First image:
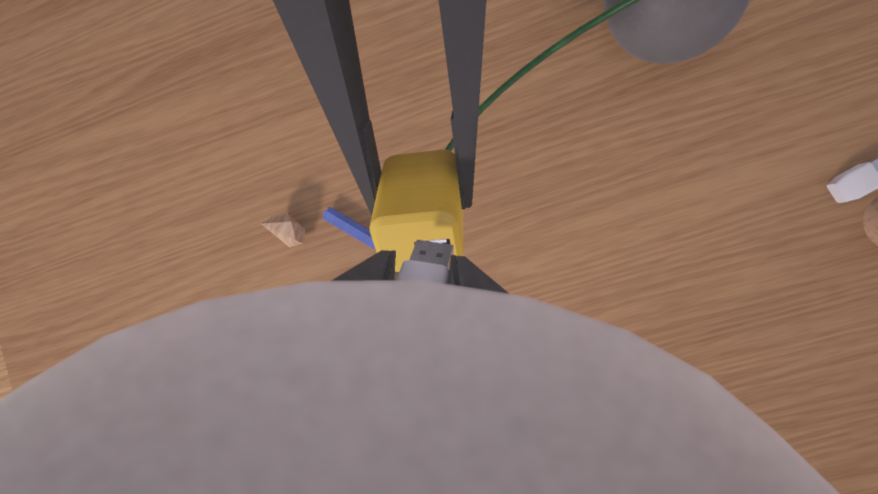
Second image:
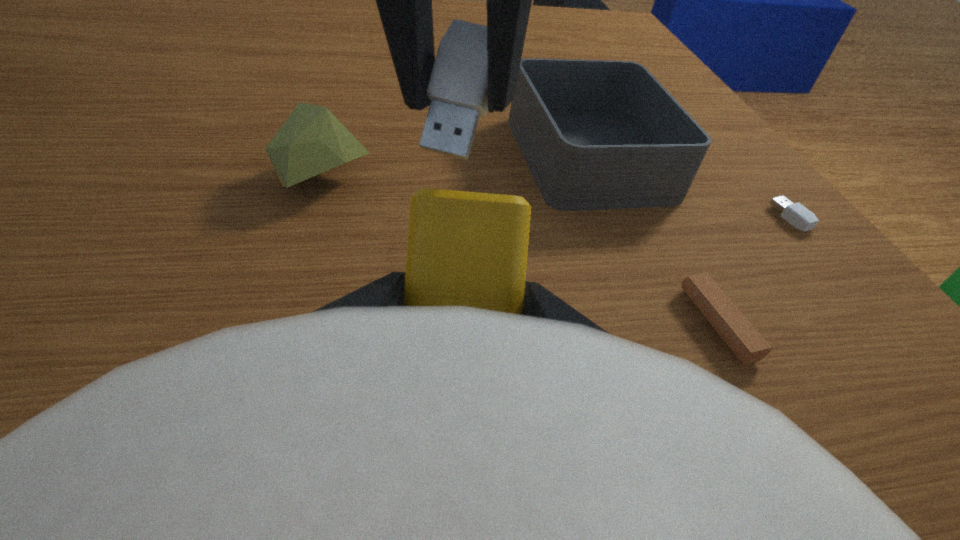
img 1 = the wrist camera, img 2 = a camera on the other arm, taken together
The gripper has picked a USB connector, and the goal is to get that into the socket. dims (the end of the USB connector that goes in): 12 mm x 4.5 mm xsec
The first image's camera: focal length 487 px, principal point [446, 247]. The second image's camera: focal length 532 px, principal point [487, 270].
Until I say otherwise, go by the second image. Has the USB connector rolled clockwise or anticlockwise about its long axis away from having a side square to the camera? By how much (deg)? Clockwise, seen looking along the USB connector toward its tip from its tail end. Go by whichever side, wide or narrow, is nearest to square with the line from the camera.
Clockwise, 14 deg
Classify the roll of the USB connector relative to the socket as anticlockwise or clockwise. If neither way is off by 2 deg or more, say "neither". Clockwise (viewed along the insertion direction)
Clockwise
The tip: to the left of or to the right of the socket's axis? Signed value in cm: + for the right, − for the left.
-0.3
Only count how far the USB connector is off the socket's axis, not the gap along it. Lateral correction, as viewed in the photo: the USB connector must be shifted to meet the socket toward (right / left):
Right
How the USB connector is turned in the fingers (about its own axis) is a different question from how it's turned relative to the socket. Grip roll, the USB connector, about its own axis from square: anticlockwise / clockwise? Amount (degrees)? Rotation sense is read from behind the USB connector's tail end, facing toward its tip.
Anticlockwise, 4 deg
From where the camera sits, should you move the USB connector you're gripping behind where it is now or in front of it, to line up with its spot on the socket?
Behind
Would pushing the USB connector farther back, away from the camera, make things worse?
No
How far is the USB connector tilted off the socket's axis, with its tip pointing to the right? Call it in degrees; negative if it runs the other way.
-11
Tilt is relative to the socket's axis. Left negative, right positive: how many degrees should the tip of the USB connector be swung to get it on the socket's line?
11°
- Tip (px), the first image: [435, 246]
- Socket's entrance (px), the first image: [432, 245]
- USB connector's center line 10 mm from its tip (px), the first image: [428, 268]
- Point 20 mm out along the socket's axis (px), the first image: [430, 288]
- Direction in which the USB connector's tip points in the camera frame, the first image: [0.20, -0.67, 0.71]
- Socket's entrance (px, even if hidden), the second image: [451, 194]
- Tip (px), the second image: [443, 153]
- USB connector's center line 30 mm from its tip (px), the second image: [474, 35]
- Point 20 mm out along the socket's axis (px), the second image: [456, 118]
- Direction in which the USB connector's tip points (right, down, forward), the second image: [-0.26, 0.96, 0.04]
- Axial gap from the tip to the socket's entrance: 0.9 cm
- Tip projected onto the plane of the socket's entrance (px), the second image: [440, 190]
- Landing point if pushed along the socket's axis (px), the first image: [436, 228]
